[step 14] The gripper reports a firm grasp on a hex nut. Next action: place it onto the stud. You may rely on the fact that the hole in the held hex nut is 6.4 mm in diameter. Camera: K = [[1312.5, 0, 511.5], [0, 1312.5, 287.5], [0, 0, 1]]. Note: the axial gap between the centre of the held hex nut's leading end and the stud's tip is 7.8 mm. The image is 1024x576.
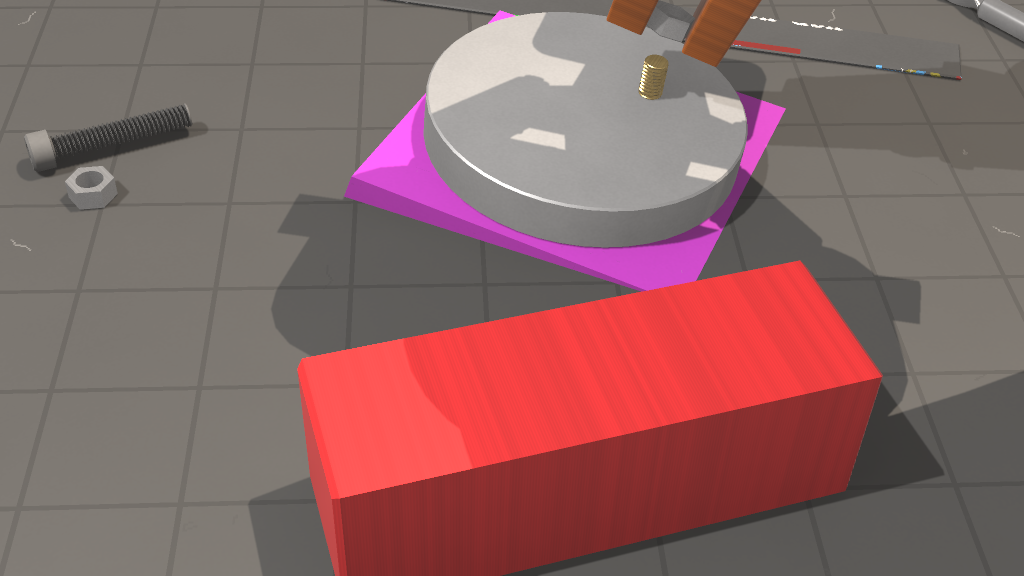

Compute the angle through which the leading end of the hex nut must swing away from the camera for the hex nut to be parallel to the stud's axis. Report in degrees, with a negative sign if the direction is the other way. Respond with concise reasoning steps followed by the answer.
If it were straight, the hex nut would be seen about 58° from end-on
It's seen about 72° from end-on
Its tail end leans 72 - 58 = 14° away from the camera, so its leading end points toward the camera
Answer: 14
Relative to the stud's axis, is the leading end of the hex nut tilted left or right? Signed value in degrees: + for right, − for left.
-12
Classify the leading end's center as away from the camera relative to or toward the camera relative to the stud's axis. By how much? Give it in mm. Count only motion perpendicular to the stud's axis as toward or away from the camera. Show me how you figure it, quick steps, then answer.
Leading end at [665, 31], stud at [656, 61]
Gap along the axis ≈ 7.8 mm
Pushed straight on, it lands at [659, 58]
Its miss has a component of 3.0 px away from the camera
Scale that way ≈ 2.36 px/mm
Offset = 3.0 / 2.36 = 1.3 mm
Answer: Away, 1.3 mm
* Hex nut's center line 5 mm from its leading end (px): [674, 12]
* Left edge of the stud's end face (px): [645, 58]
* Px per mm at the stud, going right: 4.2
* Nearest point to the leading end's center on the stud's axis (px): [662, 33]
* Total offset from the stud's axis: 1.4 mm
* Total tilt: 19°
